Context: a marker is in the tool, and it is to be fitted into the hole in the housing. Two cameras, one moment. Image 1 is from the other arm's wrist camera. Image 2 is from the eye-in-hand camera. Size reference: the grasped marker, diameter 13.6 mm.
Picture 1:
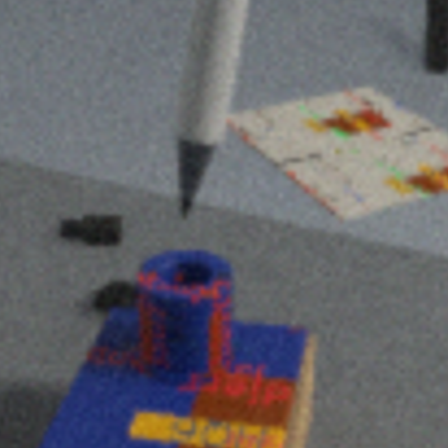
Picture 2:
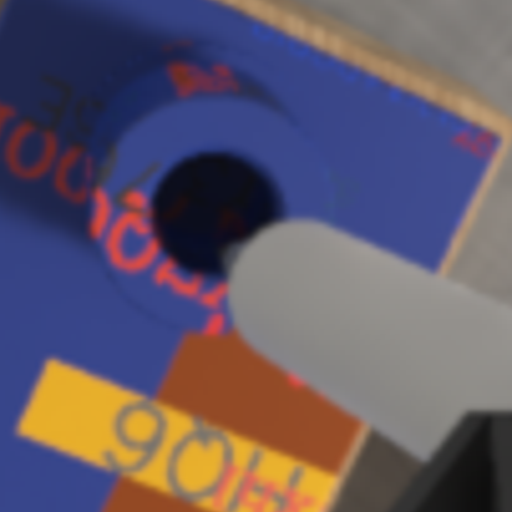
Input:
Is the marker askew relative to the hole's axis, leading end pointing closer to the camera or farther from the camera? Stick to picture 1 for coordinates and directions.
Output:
Closer
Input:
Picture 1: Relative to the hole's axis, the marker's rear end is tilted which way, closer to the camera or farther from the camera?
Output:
Farther
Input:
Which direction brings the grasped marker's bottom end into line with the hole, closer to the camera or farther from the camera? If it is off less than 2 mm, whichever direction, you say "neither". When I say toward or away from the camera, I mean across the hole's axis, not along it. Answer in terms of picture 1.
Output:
neither
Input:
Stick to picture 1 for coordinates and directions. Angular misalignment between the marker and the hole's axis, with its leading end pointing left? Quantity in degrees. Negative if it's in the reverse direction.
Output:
11
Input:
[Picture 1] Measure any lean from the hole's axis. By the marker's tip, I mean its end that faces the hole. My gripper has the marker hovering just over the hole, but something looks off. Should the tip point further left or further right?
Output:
Further right.
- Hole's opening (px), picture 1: (185, 273)
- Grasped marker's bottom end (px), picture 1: (183, 217)
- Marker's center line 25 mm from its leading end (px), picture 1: (199, 129)
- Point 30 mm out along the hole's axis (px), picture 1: (182, 175)
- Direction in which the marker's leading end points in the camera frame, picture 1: [-0.14, 0.95, 0.29]
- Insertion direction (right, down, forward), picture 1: [0.05, 0.93, 0.37]
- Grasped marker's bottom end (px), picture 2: (227, 253)
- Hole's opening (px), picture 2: (214, 216)
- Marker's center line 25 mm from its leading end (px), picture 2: (302, 294)
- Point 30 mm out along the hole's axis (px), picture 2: (236, 279)
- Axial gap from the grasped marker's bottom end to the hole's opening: 17.7 mm
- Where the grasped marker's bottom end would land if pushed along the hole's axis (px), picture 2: (214, 217)
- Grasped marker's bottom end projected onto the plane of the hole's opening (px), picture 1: (185, 273)
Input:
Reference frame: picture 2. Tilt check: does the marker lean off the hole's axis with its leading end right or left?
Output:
Left
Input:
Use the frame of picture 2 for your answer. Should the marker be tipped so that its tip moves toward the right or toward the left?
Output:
Its tip should move toward the right.
